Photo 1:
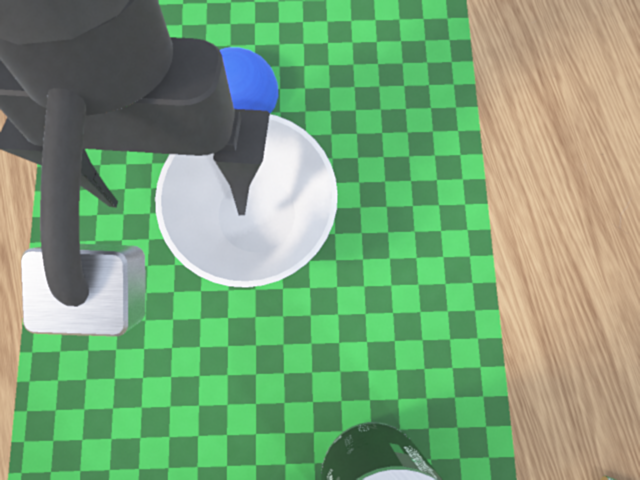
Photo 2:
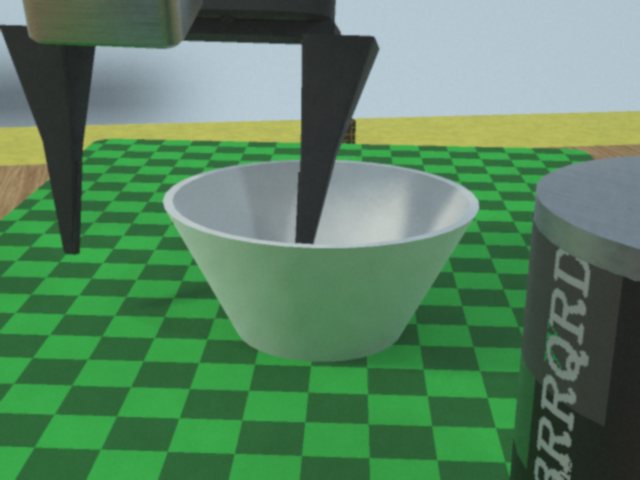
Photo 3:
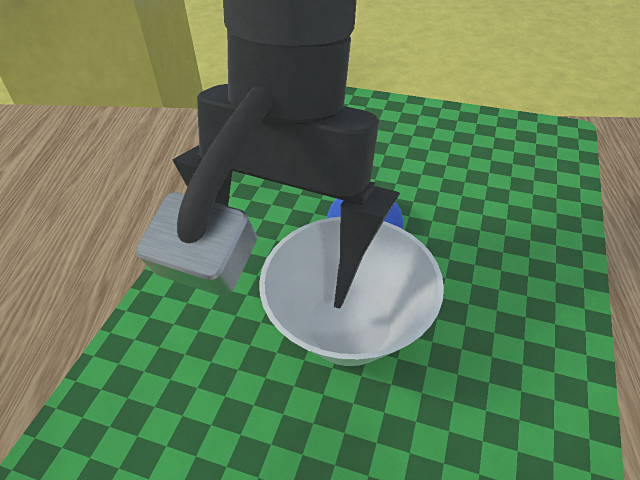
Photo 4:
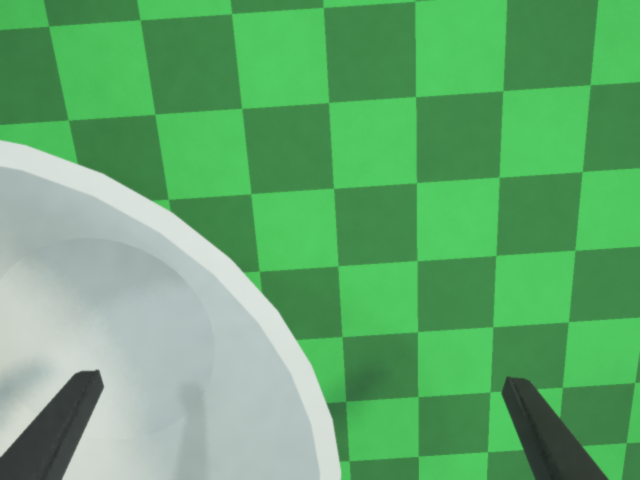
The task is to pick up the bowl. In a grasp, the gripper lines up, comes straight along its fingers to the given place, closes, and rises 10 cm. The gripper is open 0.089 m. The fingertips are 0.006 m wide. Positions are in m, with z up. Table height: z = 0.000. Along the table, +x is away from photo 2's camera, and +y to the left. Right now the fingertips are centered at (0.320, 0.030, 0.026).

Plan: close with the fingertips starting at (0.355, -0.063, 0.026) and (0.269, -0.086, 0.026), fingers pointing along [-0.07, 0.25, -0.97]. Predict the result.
A finger hits the bowl on the way in.
